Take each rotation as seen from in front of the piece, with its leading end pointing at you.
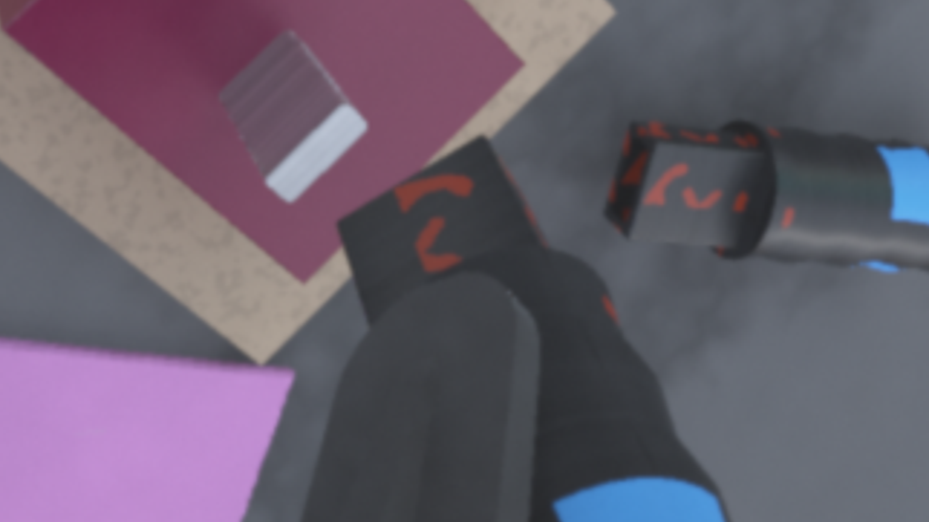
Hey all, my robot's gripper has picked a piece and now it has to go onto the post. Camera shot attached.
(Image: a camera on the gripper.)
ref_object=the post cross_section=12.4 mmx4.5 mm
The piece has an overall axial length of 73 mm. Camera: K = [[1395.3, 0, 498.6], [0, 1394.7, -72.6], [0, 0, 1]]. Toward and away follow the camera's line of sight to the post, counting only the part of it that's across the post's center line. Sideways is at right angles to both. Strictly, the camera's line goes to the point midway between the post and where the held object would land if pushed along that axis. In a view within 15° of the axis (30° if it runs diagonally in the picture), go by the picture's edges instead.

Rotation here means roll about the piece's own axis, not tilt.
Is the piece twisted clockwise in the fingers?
No
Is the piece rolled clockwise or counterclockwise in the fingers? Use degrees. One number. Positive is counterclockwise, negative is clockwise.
8
